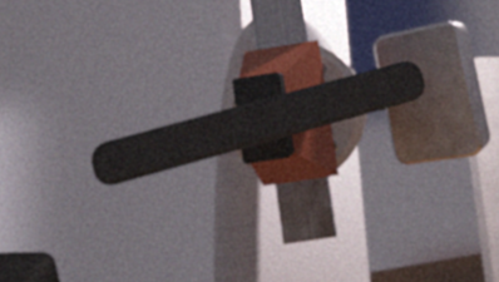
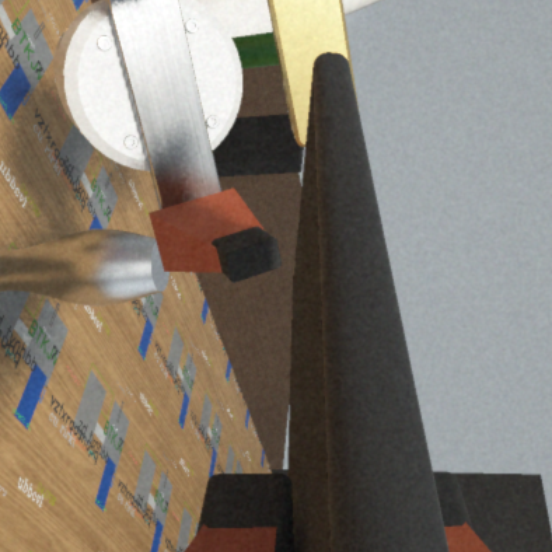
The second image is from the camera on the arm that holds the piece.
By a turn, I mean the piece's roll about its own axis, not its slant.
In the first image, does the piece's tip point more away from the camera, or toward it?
toward

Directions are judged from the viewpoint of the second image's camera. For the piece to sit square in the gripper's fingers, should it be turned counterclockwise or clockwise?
counterclockwise

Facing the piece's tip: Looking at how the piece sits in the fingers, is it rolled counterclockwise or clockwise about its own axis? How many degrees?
counterclockwise, 7°

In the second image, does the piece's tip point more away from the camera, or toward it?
away
